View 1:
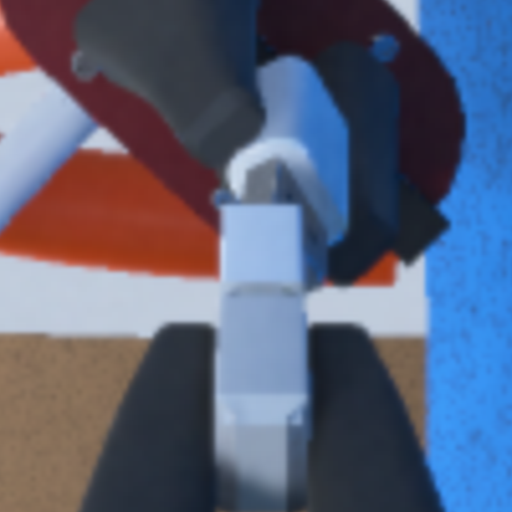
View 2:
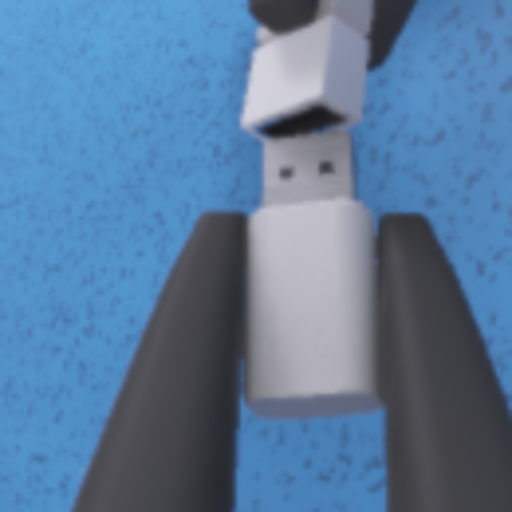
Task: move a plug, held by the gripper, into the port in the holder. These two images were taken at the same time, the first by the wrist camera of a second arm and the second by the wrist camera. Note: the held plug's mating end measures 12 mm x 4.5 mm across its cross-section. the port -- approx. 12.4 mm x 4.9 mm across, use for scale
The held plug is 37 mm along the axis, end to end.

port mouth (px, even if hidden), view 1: (261, 262)
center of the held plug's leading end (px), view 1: (282, 253)
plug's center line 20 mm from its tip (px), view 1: (290, 170)
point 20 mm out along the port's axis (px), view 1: (261, 161)
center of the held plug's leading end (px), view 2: (310, 142)
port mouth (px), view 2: (300, 124)
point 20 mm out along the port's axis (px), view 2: (281, 258)
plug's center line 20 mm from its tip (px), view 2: (312, 276)
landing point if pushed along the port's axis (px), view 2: (311, 131)
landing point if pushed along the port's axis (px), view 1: (282, 263)

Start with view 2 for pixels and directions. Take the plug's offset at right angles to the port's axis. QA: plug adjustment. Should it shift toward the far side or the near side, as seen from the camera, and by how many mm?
Near side, 1 mm

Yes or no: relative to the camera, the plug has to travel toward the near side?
Yes

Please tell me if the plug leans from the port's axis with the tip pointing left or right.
left

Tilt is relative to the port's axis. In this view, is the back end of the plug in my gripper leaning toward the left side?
No

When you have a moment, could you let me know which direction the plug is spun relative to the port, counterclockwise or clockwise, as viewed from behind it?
Clockwise

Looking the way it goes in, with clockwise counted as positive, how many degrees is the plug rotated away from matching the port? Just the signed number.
+29

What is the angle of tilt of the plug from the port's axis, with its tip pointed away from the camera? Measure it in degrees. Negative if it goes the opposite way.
2

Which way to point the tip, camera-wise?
Toward the camera.

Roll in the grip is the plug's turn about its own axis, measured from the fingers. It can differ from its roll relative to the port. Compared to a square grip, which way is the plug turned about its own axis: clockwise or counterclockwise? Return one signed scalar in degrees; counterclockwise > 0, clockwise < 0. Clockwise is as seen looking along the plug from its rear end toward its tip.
14

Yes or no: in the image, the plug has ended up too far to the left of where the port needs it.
No

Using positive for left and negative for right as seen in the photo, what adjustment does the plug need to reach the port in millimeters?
+2 mm
